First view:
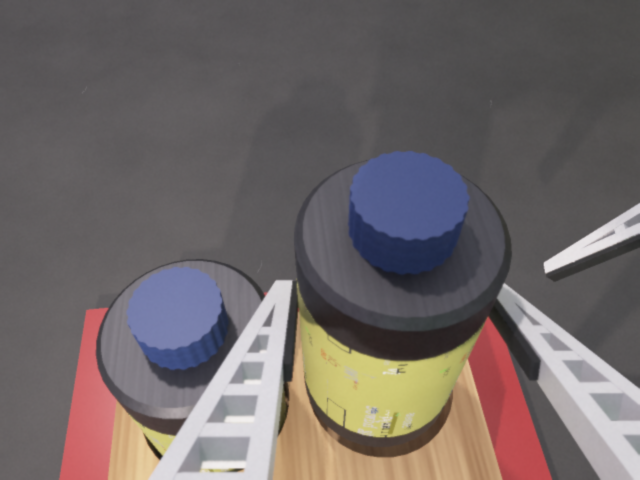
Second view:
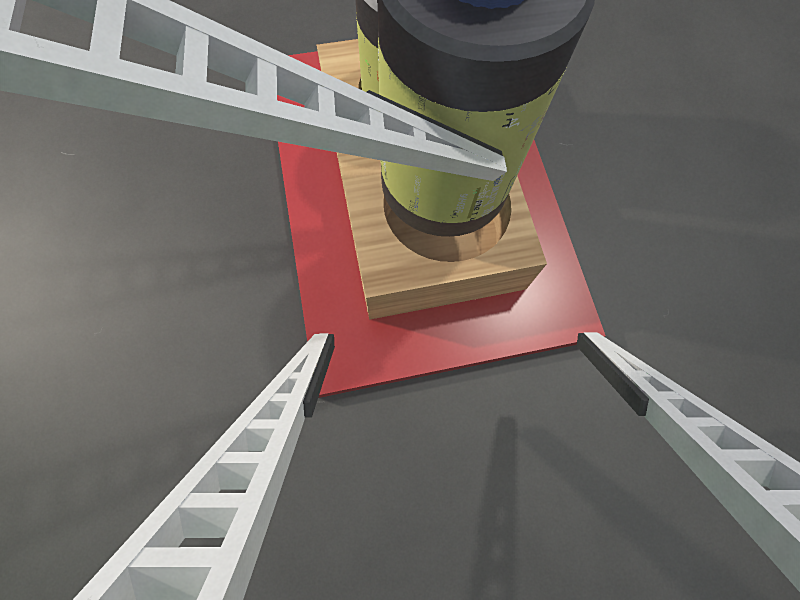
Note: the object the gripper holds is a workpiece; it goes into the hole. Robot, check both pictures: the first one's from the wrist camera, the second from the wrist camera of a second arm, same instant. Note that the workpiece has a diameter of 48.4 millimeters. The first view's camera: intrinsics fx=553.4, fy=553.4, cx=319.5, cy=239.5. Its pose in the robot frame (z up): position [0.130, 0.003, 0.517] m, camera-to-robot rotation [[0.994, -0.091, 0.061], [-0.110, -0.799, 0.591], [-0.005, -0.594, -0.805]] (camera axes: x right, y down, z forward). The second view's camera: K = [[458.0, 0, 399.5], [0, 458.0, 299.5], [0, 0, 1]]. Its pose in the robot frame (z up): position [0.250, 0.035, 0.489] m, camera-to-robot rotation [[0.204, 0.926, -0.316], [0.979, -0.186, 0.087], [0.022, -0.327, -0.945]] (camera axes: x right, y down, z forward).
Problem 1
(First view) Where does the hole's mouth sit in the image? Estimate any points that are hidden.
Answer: (379, 382)
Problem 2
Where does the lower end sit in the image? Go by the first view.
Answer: (375, 375)
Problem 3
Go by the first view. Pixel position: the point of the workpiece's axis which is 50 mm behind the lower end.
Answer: (389, 300)
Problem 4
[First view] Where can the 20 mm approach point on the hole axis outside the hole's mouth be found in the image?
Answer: (384, 358)
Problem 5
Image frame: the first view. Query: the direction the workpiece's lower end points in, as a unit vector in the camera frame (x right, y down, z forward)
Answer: [0.01, 0.60, 0.80]
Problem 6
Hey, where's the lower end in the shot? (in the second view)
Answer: (444, 182)
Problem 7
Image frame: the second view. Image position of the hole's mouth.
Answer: (447, 203)
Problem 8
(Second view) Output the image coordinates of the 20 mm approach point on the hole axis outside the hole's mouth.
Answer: (454, 174)
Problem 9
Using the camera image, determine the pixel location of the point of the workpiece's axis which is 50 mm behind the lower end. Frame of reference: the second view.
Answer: (465, 80)
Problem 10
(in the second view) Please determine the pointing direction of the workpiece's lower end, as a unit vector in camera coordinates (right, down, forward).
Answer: [-0.03, 0.33, 0.94]
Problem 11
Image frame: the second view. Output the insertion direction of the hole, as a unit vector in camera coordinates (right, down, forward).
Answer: [-0.02, 0.33, 0.94]
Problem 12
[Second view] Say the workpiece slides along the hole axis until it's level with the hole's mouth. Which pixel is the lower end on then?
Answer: (441, 198)
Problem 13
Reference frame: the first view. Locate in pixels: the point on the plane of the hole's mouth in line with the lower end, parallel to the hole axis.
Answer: (373, 388)
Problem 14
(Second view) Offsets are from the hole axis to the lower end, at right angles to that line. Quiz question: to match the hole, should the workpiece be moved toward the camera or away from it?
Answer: Toward it
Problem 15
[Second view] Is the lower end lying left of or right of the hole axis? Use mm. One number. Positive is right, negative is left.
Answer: -3
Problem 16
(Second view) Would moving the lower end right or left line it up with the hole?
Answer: Right
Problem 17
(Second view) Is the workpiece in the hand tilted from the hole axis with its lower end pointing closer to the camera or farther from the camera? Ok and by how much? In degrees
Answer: 0°
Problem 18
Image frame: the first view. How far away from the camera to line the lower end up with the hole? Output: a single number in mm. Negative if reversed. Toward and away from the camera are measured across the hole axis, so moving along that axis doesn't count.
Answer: 3
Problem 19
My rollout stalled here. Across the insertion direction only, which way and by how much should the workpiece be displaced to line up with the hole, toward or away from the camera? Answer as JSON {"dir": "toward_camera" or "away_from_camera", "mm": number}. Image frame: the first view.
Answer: {"dir": "away_from_camera", "mm": 3}
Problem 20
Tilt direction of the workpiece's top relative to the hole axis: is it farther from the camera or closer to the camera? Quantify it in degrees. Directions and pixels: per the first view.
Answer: 0°
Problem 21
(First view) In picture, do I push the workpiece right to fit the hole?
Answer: Yes
